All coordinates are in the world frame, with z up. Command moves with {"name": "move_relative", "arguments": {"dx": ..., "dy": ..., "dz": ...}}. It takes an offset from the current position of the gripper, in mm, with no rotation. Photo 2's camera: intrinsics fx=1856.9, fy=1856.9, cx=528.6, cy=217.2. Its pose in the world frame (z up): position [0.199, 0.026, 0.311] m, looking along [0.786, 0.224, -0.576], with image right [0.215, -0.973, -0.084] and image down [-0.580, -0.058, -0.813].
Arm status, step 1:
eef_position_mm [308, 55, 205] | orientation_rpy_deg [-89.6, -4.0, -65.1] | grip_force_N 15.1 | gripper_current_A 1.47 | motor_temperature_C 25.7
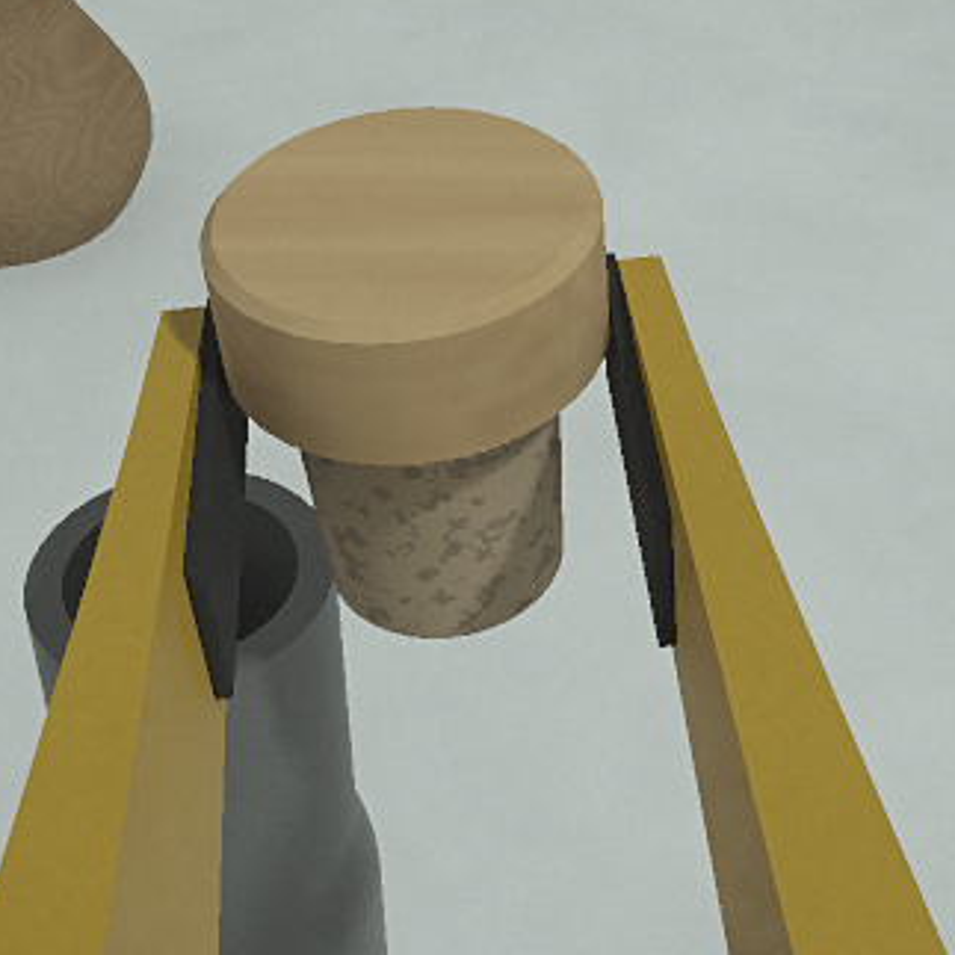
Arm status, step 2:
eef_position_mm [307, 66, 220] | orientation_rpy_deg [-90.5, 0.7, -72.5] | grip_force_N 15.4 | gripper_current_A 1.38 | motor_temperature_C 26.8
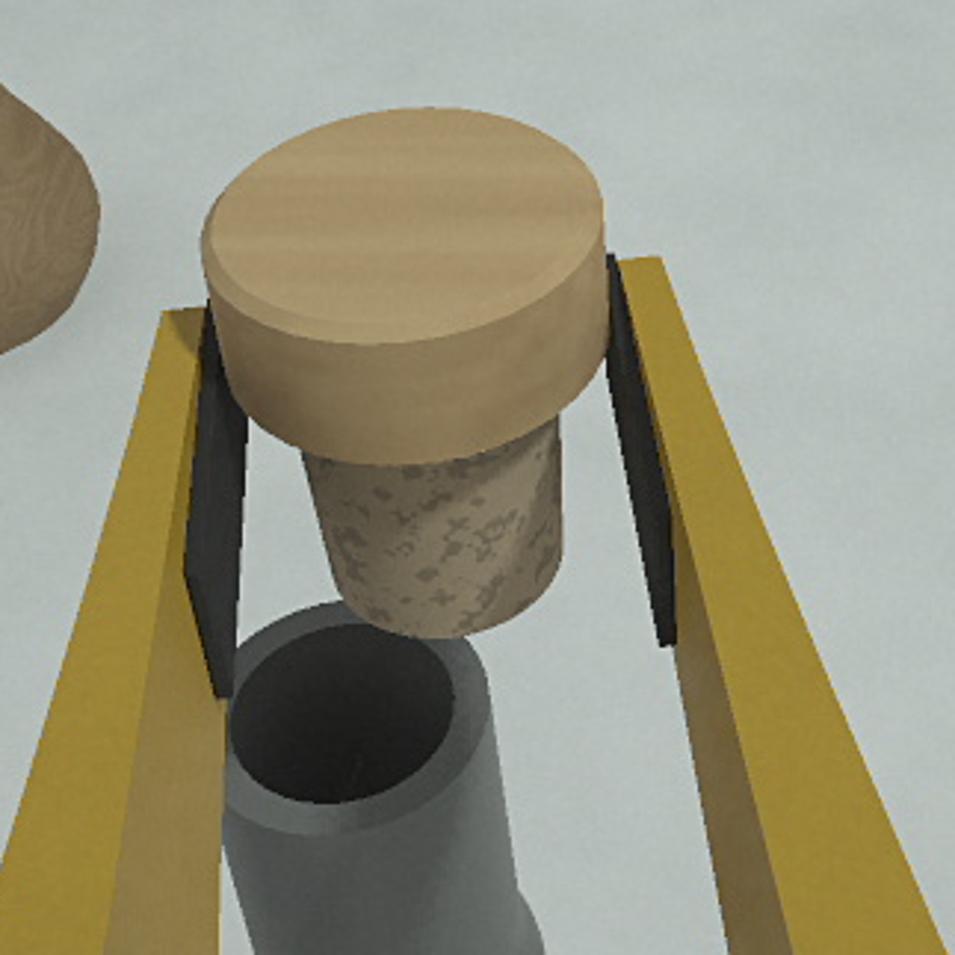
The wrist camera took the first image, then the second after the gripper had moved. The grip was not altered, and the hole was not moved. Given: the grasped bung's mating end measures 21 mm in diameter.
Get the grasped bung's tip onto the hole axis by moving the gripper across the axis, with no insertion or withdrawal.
{"name": "move_relative", "arguments": {"dx": 5, "dy": 15, "dz": 0}}

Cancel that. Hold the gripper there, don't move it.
{"name": "move_relative", "arguments": {"dx": 0, "dy": 0, "dz": 0}}
